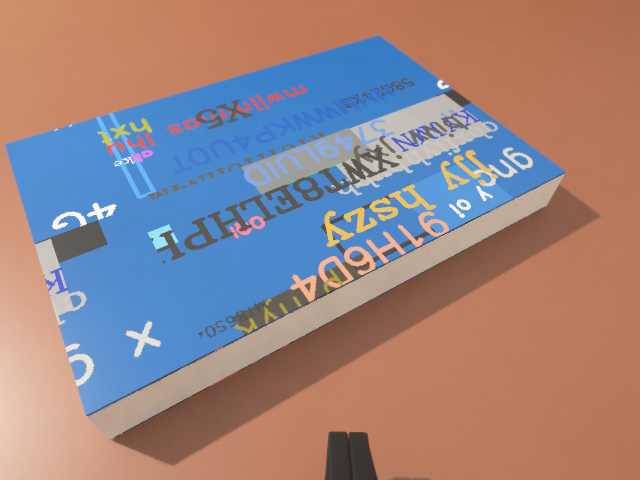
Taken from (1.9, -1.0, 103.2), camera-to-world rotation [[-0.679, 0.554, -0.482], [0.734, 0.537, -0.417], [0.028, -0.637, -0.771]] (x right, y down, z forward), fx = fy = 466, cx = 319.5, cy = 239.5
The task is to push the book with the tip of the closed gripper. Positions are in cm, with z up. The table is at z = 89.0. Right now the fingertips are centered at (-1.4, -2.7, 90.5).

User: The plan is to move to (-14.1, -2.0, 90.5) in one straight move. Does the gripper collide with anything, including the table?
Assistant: No

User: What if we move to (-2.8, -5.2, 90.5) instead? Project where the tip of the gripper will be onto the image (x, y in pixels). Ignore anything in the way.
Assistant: (313, 350)
